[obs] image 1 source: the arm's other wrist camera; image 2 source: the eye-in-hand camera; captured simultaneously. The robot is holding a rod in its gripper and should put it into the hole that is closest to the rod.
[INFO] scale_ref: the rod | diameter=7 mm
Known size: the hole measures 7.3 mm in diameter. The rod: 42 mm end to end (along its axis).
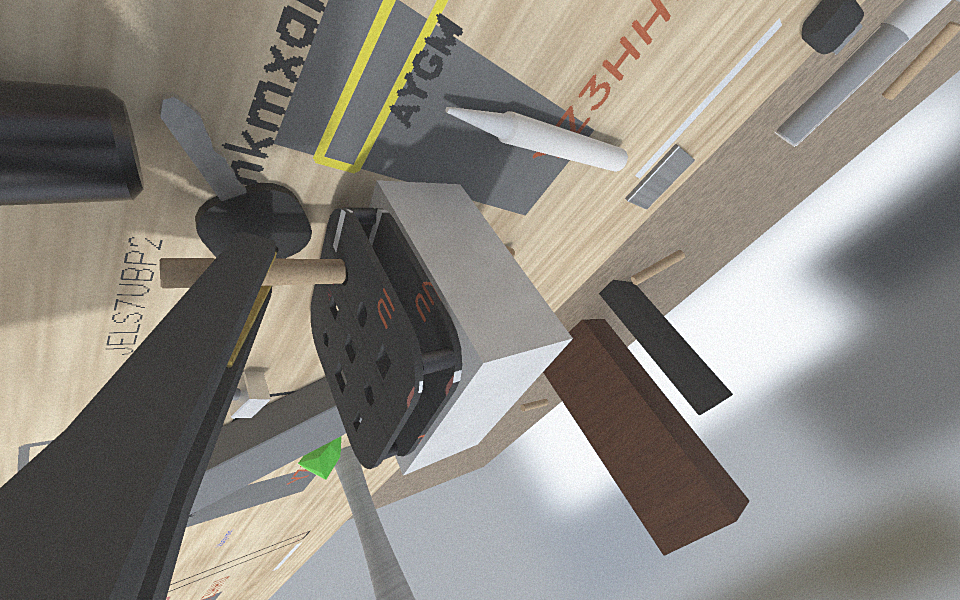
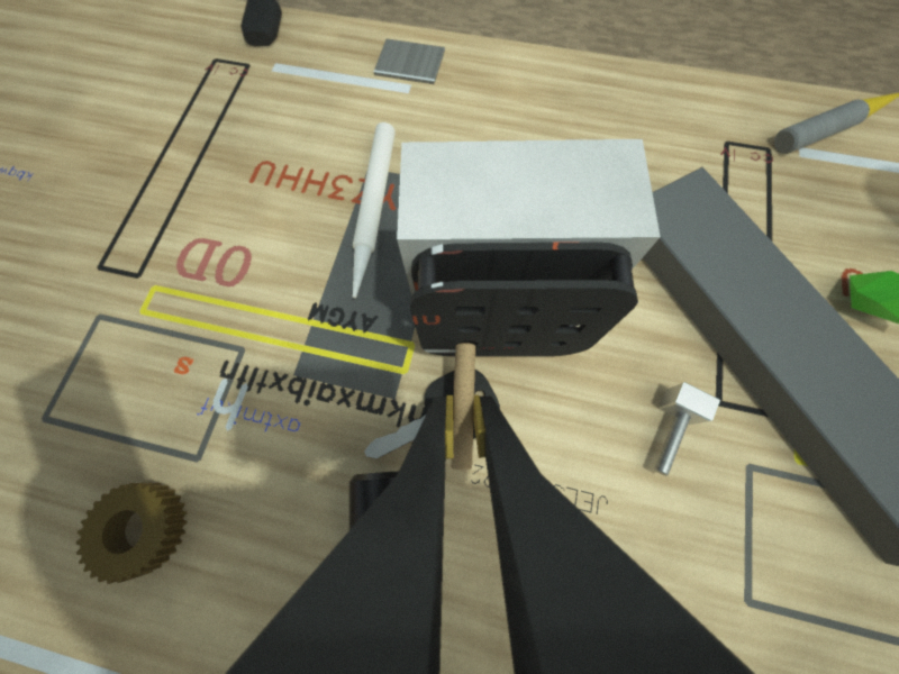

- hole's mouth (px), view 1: (343, 273)
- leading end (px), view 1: (342, 271)
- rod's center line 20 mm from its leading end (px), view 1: (265, 272)
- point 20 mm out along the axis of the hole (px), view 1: (267, 280)
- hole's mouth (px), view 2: (467, 344)
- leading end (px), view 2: (465, 345)
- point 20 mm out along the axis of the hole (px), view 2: (468, 400)
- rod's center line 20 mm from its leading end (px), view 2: (463, 402)
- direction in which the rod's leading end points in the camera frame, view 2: [0.04, -0.97, 0.25]
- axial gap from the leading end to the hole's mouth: 0.4 mm
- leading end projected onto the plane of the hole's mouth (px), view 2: (465, 344)
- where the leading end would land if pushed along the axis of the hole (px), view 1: (343, 271)
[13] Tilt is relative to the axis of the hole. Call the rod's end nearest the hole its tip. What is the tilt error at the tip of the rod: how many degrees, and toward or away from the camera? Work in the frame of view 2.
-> 4° toward the camera
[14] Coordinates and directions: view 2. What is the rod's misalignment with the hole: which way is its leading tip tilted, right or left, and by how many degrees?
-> Right, 2 degrees
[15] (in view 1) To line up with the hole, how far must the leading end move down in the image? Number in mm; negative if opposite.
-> +0.6
